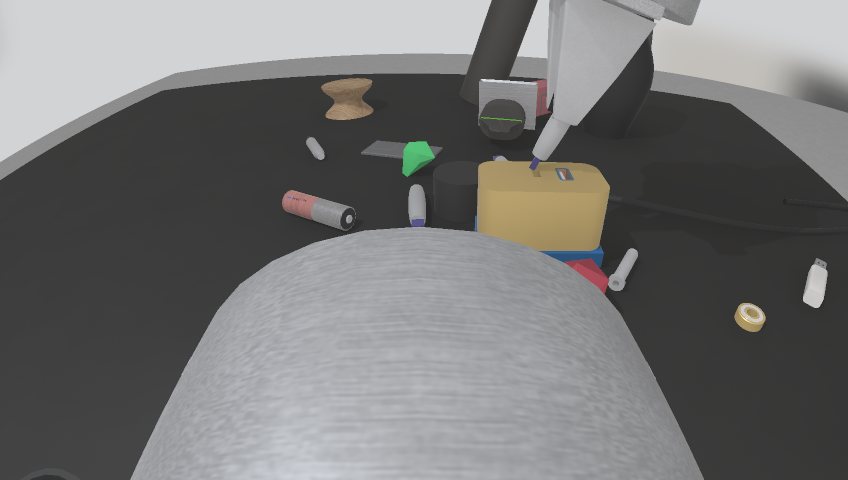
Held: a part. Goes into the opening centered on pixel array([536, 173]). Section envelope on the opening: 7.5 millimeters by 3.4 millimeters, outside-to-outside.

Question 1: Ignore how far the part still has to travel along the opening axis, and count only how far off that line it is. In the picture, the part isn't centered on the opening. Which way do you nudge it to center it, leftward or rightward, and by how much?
Rightward, 2.3 mm
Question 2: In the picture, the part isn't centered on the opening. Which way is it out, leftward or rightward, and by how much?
Leftward, 2.3 mm
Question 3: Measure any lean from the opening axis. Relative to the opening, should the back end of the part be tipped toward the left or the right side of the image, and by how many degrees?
Toward the left side, 24 degrees
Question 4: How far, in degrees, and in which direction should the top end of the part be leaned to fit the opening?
24° to the left
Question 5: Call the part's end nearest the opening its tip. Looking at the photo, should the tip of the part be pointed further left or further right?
It should be pointed further right.
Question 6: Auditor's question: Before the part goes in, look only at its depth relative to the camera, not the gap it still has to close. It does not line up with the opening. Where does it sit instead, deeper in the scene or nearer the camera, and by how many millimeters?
Deeper in the scene, 6.0 mm
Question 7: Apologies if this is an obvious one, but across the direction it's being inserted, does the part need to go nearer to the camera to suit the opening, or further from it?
nearer
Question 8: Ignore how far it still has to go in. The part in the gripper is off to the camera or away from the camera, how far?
Away from the camera, 6.0 mm.
